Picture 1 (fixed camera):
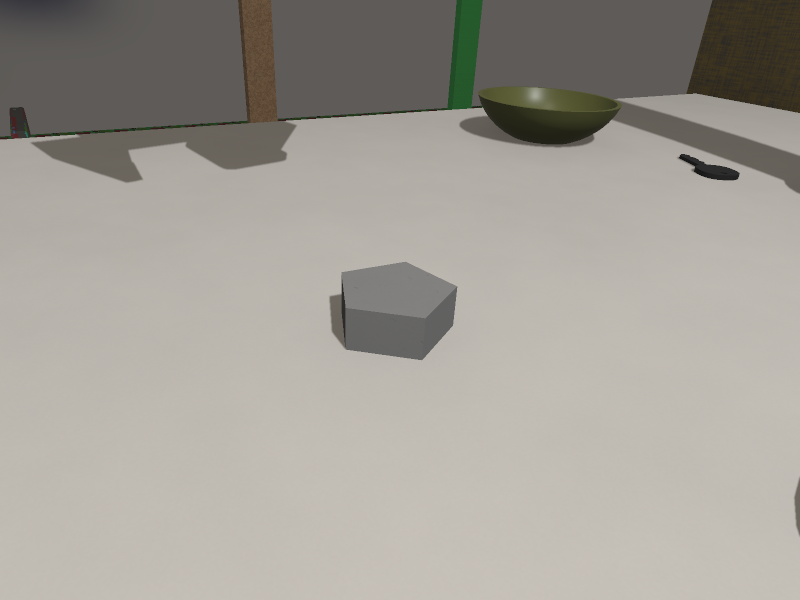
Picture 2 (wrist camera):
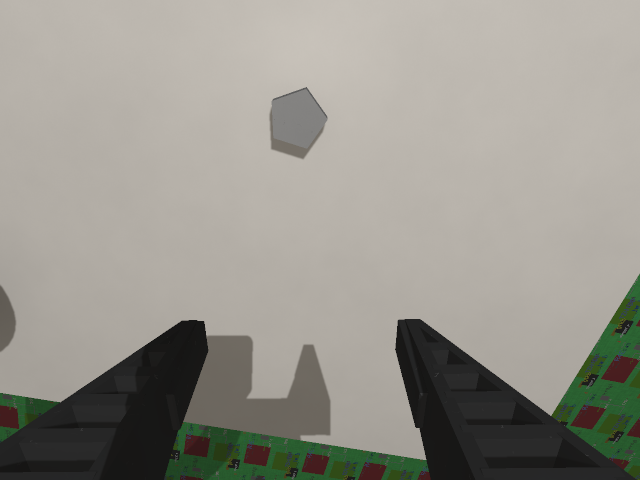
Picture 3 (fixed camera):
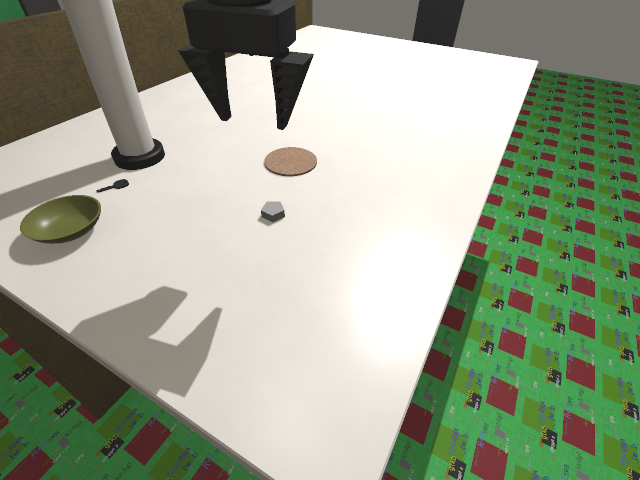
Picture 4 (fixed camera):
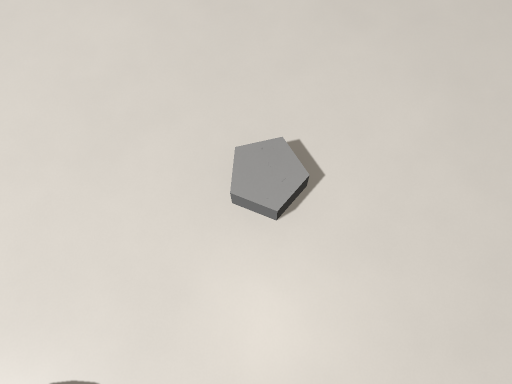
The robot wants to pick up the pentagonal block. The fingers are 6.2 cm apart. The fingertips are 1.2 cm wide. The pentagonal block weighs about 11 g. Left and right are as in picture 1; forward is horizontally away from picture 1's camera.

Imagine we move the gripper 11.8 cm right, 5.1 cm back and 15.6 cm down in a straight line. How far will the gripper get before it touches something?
All the way
